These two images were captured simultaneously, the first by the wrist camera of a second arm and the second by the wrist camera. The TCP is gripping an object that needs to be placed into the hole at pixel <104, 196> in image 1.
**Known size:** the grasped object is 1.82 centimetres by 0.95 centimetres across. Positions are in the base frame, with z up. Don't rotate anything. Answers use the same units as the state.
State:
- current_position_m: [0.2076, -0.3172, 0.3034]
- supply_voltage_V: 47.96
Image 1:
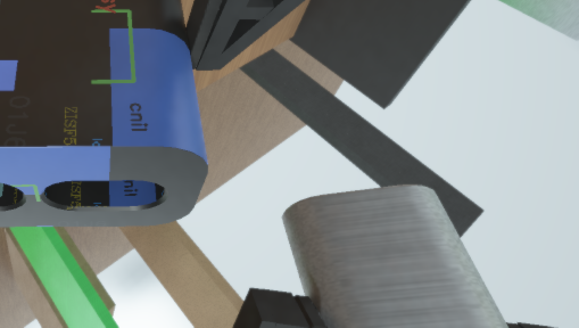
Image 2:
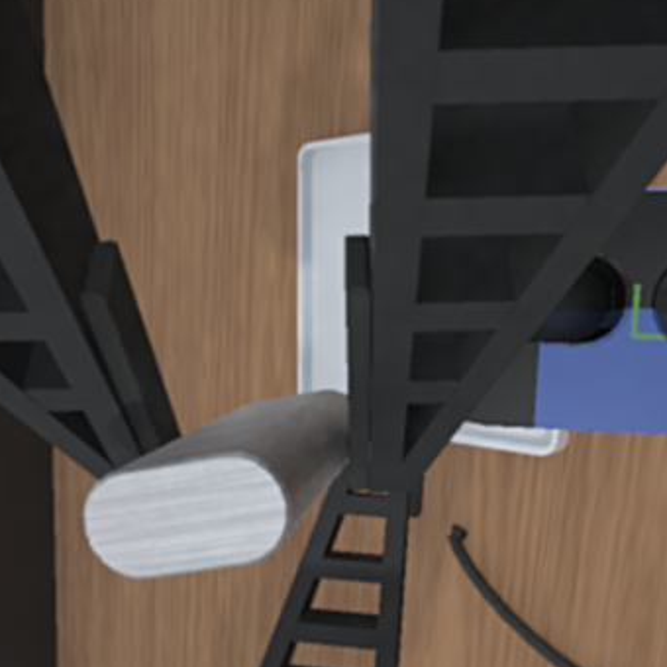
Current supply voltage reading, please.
47.96 V
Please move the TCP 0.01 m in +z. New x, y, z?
[0.2076, -0.3172, 0.3134]
